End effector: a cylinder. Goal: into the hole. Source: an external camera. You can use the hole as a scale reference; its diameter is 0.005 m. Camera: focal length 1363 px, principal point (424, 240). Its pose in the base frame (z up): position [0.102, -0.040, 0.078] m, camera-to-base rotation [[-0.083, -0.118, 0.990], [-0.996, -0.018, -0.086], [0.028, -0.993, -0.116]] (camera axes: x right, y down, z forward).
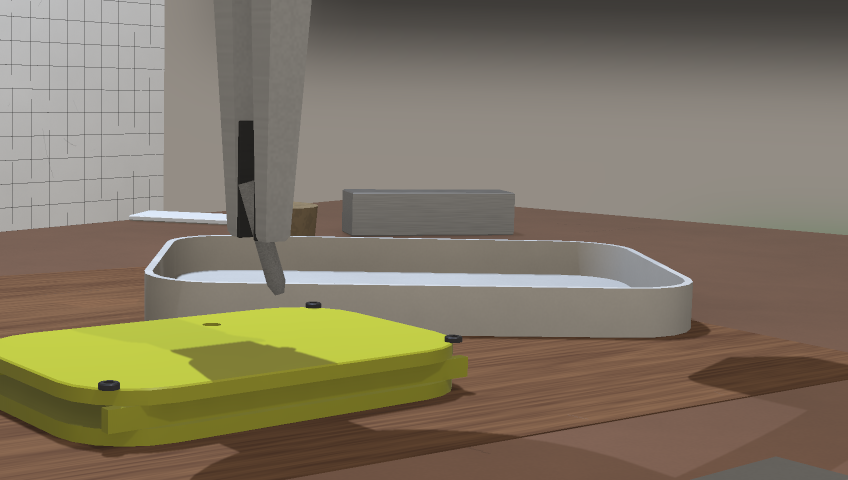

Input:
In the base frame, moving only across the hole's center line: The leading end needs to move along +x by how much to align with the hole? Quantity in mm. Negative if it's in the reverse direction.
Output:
+25.7
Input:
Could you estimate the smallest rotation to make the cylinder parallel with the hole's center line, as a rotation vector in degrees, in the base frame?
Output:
[17, -2, 0]
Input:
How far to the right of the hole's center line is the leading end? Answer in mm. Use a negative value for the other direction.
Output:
+16.9
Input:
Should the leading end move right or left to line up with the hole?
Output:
Left
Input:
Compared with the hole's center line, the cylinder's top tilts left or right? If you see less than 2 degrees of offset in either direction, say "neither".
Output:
Left
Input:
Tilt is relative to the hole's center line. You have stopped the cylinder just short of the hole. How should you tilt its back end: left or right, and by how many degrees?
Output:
Right, 17°
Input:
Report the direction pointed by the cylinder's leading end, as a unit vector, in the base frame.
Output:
[-0.03, -0.29, -0.96]
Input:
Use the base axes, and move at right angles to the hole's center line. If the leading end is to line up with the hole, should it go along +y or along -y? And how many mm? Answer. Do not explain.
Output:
+y, 18.1 mm
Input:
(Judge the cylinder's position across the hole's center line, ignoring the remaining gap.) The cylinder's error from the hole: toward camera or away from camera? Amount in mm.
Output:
Toward camera, 26.5 mm.
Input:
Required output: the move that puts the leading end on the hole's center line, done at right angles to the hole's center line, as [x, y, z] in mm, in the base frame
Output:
[25.7, 18.1, 0.0]
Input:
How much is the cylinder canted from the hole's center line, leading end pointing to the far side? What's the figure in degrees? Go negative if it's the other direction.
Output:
-3
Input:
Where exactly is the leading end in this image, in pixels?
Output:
(279, 293)
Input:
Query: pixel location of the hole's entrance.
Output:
(211, 324)
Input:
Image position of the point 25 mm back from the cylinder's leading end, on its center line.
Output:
(251, 195)
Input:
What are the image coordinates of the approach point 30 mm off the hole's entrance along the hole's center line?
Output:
(212, 211)
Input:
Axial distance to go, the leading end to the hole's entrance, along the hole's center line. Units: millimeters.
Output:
12.5 mm
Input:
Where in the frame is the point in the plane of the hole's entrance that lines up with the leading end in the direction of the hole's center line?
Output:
(278, 344)
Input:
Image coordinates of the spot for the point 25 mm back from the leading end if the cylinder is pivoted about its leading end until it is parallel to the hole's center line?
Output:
(281, 191)
